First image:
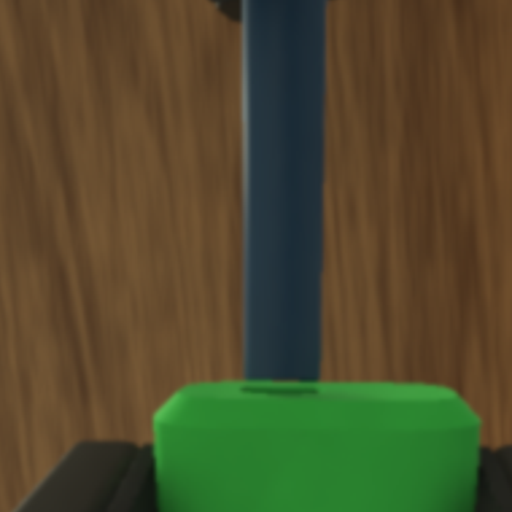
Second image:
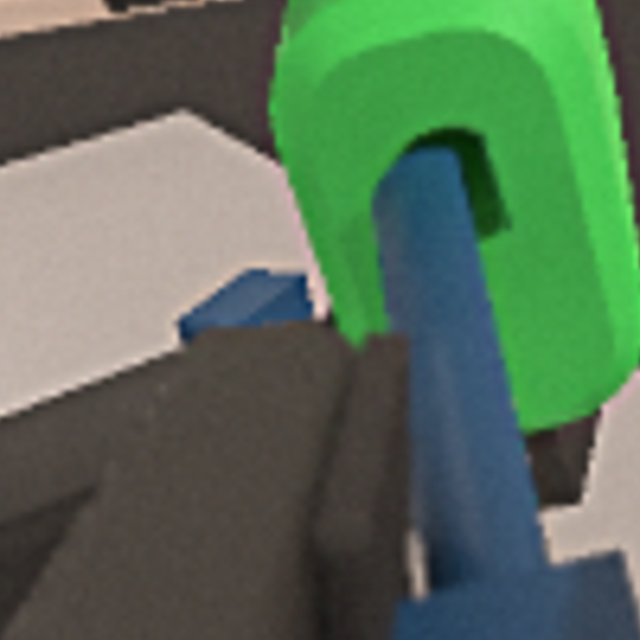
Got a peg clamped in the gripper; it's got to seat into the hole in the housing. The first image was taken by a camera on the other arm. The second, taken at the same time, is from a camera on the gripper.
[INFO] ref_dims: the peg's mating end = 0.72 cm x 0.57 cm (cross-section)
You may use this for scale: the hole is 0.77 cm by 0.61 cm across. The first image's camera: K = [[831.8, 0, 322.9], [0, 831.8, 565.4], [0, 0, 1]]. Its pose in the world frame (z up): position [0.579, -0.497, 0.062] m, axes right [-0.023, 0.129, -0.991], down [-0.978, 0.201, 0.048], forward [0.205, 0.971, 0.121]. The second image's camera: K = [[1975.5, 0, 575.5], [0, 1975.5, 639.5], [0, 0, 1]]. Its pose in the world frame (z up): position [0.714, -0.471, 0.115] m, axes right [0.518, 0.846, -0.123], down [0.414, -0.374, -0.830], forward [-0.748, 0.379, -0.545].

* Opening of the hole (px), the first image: (282, 389)
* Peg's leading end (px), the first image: (282, 381)
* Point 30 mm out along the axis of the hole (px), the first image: (280, 32)
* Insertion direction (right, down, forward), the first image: [-0.01, 0.95, 0.31]
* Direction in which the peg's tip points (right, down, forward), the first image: [-0.02, 0.98, 0.22]
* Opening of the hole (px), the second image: (456, 191)
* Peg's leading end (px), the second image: (432, 205)
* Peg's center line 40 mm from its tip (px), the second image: (510, 602)
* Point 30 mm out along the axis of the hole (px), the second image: (454, 470)
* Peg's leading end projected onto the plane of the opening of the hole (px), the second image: (432, 198)
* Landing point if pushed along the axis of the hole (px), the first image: (282, 391)

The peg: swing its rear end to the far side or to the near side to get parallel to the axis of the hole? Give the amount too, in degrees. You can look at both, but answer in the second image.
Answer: Far side, 1°

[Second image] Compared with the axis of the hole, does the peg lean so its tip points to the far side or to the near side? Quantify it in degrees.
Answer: Far side, 1°

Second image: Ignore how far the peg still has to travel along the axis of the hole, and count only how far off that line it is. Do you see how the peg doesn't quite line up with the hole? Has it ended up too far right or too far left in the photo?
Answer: It's ended up too far left.

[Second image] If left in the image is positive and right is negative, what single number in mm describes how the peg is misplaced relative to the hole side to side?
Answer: +1.4 mm

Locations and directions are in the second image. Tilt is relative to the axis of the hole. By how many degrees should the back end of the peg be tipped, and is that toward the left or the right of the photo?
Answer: 6°, toward the left.

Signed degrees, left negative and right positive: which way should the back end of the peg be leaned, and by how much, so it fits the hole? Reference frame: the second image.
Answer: -6°

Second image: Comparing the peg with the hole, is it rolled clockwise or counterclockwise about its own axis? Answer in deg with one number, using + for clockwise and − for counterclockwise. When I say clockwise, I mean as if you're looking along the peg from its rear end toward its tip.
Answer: 2

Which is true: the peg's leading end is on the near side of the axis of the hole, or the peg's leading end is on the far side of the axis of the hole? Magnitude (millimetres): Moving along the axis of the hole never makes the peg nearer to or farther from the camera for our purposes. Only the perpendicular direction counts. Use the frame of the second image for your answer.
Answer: Far side, 0.5 mm
